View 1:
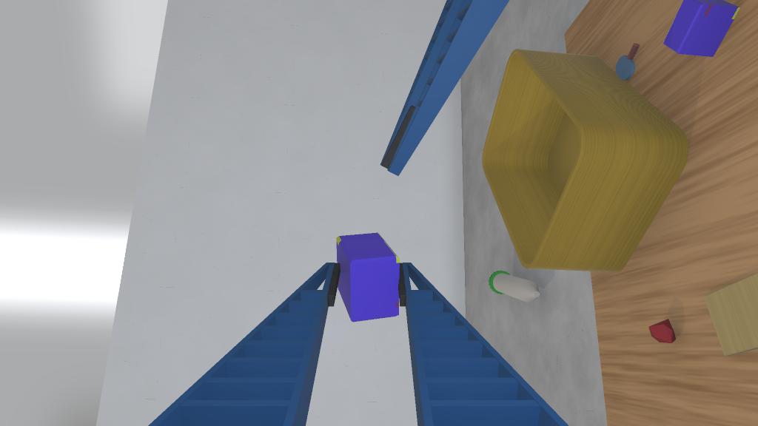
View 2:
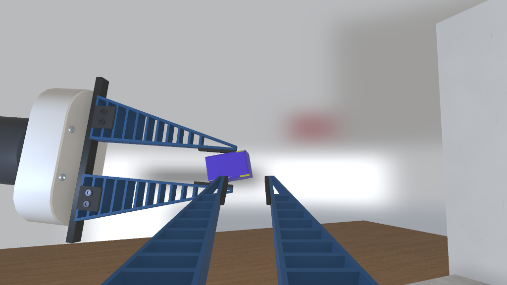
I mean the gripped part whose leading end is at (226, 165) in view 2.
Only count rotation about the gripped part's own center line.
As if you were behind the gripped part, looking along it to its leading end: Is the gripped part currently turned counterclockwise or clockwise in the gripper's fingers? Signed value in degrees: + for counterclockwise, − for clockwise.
-15

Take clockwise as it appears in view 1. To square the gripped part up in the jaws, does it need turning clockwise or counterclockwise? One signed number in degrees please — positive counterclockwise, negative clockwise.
-15

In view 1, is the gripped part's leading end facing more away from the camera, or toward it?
toward

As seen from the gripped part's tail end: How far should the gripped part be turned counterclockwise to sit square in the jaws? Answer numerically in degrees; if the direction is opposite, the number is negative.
15

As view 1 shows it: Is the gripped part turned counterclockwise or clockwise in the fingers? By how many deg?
15° counterclockwise
